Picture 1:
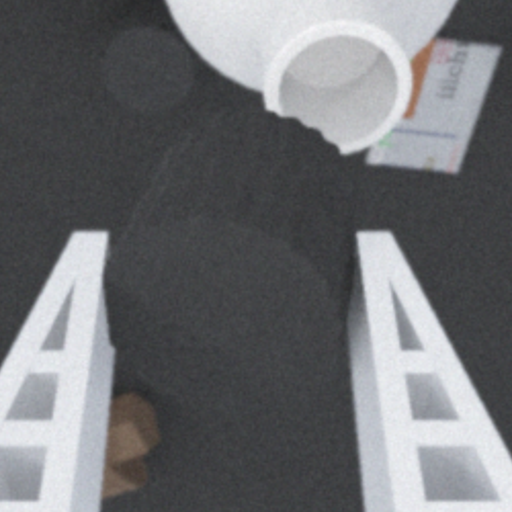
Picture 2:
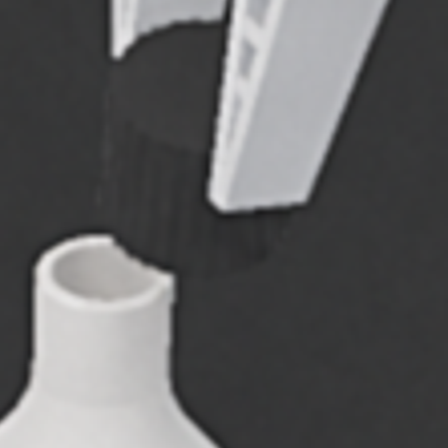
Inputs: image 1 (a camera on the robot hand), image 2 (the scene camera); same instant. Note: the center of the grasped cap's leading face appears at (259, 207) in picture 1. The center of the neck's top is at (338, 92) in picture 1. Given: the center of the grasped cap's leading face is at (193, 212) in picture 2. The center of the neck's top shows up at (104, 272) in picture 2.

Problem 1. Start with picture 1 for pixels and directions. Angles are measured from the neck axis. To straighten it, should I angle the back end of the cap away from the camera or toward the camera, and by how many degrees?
Away from the camera, 5 degrees
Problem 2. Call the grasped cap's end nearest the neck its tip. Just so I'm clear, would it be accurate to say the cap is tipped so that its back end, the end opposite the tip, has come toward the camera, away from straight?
Yes
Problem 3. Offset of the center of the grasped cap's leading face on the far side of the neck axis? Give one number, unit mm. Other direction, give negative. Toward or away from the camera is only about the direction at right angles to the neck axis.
6
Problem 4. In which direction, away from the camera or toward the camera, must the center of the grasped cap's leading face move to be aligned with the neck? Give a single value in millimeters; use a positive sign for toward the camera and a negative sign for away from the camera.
6
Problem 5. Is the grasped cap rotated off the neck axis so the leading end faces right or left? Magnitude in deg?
right, 12 deg
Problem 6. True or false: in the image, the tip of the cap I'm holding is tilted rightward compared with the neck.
True
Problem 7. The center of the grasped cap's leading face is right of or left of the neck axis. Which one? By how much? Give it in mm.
left, 10 mm
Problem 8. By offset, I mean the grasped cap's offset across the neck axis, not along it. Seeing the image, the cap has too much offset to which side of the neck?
The left
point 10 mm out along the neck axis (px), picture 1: (346, 140)
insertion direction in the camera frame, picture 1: [0.00, -0.70, 0.72]
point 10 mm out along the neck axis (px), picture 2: (107, 201)
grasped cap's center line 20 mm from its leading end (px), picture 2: (207, 86)
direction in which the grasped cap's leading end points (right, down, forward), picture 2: [-0.02, 0.61, 0.79]
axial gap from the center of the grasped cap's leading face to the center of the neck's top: 12 mm
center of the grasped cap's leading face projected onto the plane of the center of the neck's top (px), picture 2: (189, 296)
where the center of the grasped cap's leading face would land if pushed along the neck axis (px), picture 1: (256, 148)
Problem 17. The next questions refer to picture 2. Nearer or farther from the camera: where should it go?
farther
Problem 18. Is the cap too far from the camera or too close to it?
Too close to the camera, by 5 mm.
